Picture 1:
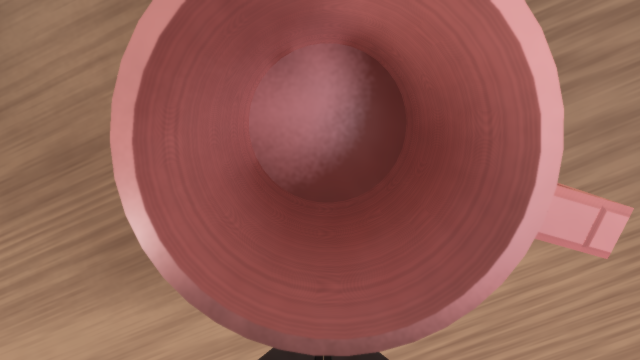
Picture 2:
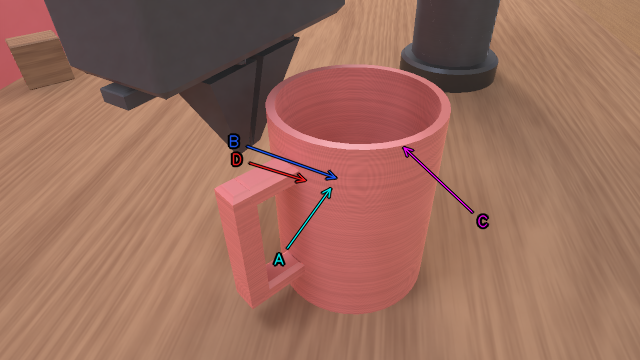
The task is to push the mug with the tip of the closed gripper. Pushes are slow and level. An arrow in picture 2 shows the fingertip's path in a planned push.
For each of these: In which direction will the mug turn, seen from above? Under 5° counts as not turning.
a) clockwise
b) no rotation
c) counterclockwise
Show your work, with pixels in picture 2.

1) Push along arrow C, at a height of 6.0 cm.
Center of mass: (343, 204)
Path: (472, 212) to (404, 147)
Looking along the push, its line passes 3.3 cm right of the center of mass.
Pushing on the right turns it counterclockwise.
Answer: c
